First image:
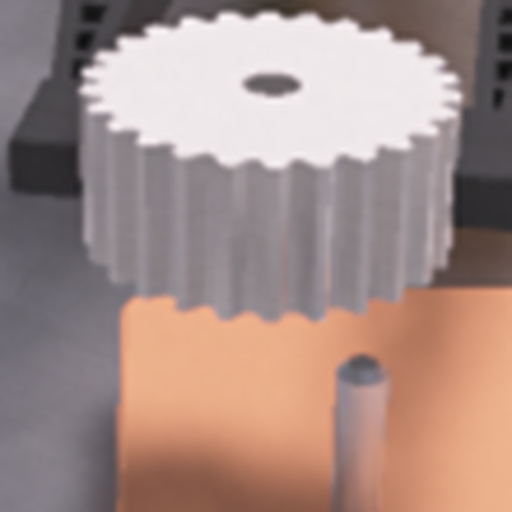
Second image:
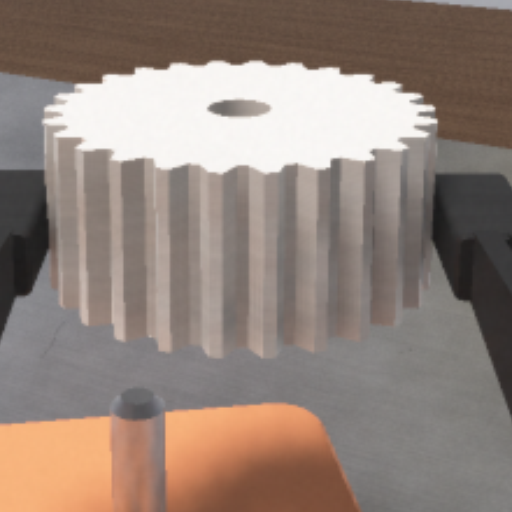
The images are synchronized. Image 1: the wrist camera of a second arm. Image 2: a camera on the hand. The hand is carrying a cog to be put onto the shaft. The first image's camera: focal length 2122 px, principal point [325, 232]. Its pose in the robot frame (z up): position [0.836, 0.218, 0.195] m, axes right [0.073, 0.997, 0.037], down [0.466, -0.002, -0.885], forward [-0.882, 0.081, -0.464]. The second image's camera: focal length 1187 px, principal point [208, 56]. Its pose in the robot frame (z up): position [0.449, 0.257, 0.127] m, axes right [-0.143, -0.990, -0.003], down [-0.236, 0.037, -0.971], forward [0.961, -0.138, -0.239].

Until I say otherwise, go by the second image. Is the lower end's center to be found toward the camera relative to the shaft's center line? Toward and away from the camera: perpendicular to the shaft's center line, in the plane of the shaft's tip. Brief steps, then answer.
The second image: lower end at [238, 267], shaft at [137, 395]
The first image: lower end at [268, 232], shaft at [362, 362]
Let g be the gap along the axis, d the offset away from the second image's camera, and s the offset to the right in the second image
s ≈ 13.4 mm
In the second image it looks 15.4 mm out along the axis: 0.87 g + 0.5 d - 0.02 s = 15.4
In the first image it looks 16.5 mm out along the axis: 0.86 g - 0.52 d = 16.5
Solving: g = 18.6 mm, d = -1.0 mm
=> yes
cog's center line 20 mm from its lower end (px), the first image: [271, 93]
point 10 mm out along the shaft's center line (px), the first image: [366, 298]
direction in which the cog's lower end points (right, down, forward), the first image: [-0.04, 0.88, 0.46]
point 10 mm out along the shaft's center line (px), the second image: [135, 326]
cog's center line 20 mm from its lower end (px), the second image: [239, 117]
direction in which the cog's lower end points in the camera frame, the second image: [0.00, 0.97, 0.24]
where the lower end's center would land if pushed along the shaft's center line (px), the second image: [238, 398]
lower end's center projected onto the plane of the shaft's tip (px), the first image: [264, 353]
